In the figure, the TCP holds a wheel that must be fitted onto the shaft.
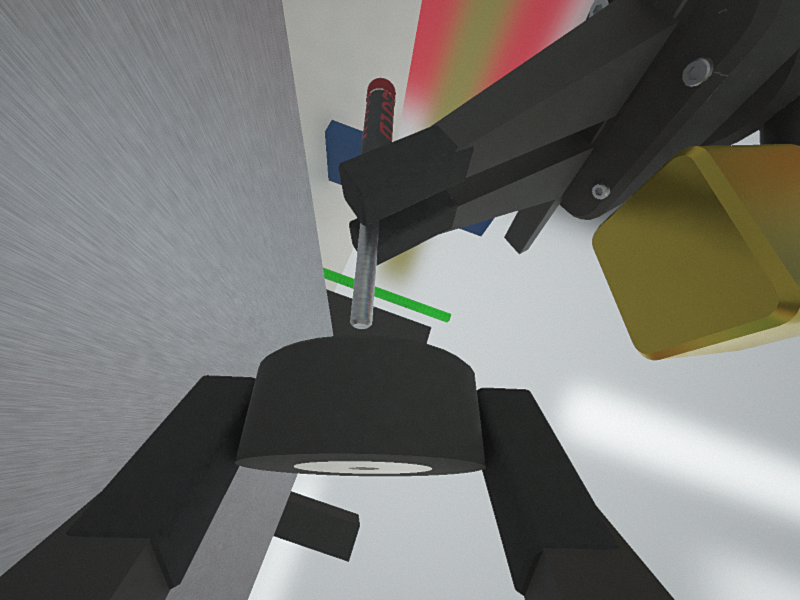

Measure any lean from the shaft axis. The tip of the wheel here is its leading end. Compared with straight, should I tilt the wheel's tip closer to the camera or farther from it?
Closer to the camera.

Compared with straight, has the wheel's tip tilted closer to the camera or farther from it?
Farther from the camera.

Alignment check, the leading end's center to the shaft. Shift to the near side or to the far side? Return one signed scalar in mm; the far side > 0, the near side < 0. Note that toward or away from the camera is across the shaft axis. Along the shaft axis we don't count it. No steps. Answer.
-0.6
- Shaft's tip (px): (360,326)
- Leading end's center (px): (369,378)
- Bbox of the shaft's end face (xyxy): [353, 323, 368, 328]
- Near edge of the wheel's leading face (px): (375,333)
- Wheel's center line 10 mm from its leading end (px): (365,439)
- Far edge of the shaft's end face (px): (360,328)
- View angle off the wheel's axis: 72 degrees
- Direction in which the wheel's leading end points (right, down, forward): [0.01, -0.85, 0.53]
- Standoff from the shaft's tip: 9.2 mm
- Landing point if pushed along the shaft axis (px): (373,328)
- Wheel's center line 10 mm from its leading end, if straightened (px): (365,440)
